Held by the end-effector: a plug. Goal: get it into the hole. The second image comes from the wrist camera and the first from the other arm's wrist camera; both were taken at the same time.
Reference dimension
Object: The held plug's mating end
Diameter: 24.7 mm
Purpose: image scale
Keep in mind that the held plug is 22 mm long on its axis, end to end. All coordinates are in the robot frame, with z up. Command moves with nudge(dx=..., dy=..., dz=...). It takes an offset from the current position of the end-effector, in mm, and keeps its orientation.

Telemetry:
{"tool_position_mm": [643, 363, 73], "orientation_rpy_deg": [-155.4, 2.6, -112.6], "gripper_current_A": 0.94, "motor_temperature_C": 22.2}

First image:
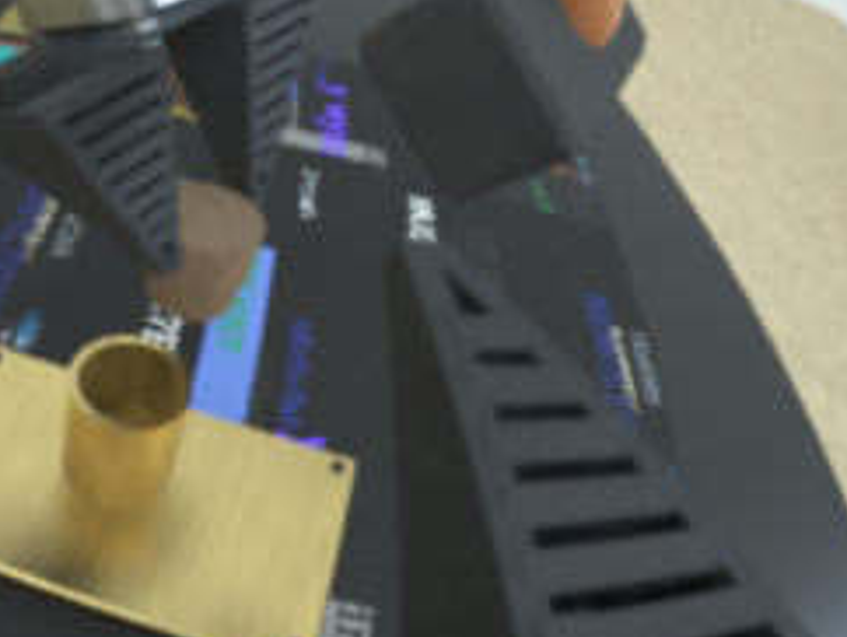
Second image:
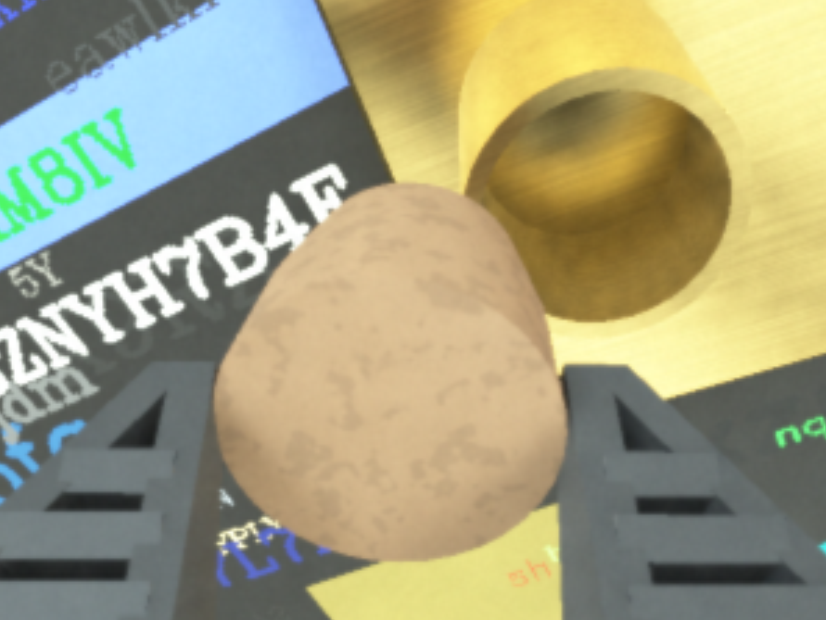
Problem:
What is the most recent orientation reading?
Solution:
[-155.4, 2.6, -112.6]

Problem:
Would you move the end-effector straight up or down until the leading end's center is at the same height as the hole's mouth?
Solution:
nudge(dx=0, dy=0, dz=-16)
